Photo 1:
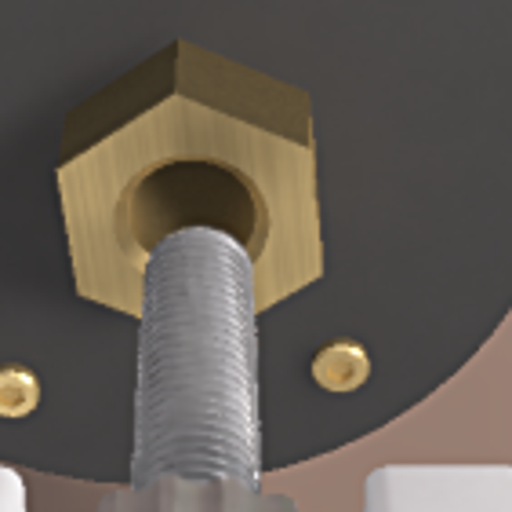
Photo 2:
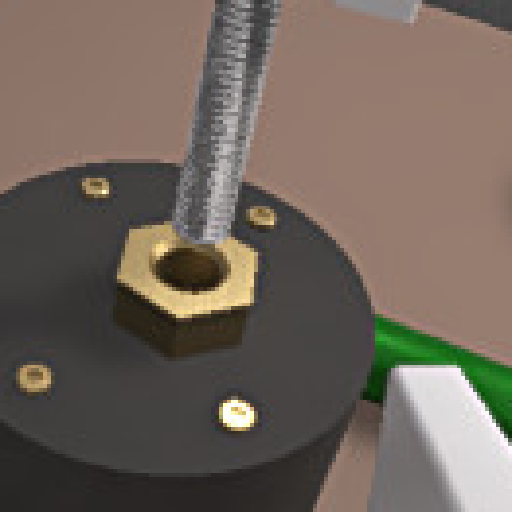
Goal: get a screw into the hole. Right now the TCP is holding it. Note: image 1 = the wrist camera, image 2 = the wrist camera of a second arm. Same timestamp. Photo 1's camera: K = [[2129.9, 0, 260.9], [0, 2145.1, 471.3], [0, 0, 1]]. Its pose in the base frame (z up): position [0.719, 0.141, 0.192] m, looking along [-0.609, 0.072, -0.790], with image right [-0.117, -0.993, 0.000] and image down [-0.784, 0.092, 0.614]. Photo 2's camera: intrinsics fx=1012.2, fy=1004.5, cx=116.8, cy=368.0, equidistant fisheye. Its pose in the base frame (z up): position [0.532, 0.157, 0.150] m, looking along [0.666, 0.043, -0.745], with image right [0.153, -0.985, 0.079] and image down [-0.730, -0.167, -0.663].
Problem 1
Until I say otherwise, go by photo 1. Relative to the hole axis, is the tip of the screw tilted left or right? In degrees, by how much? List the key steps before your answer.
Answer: Tip at x=198, y=274
20 mm back along its center line: x=196, y=426
If it were straight, that would be at x=190, y=443
The difference has a component of 5.4 px right
At about 15.61 px/mm, that's 5.4 / 15.61 = 0.3 mm
Its back end leans asin(0.3 / 20) = 1° that way, so its tip points left
Final answer: left, 1°

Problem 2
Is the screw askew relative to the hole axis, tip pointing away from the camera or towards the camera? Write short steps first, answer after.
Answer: Tip at x=198, y=274
20 mm back along its center line: x=196, y=426
If it were straight, that would be at x=190, y=443
The difference has a component of 16.5 px towards the camera
At about 12.56 px/mm, that's 16.5 / 12.56 = 1.3 mm
Its back end leans asin(1.3 / 20) = 4° that way, so its tip points away from the camera
Final answer: away

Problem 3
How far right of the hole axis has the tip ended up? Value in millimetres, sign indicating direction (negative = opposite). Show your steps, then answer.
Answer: Tip at x=198, y=274, hole at x=191, y=223
Gap along the axis ≈ 6.8 mm
Pushed straight in, it lands at x=200, y=224
Its miss has a component of 8.5 px right
Scale that way ≈ 13.48 px/mm
Offset = 8.5 / 13.48 = 0.6 mm
Final answer: 0.6

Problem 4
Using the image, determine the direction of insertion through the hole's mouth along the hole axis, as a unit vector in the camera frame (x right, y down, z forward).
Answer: [0.00, -0.61, 0.79]

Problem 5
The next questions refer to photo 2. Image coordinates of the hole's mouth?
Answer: x=189, y=265

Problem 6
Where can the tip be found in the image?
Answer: x=200, y=230

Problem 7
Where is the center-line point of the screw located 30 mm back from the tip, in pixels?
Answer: x=241, y=33

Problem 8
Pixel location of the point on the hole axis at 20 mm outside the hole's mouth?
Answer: x=209, y=150

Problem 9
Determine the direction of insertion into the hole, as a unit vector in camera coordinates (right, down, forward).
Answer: [-0.08, 0.66, 0.74]

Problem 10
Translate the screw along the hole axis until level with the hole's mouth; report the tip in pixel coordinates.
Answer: x=193, y=266

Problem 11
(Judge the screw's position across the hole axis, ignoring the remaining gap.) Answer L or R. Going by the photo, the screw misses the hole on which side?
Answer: R
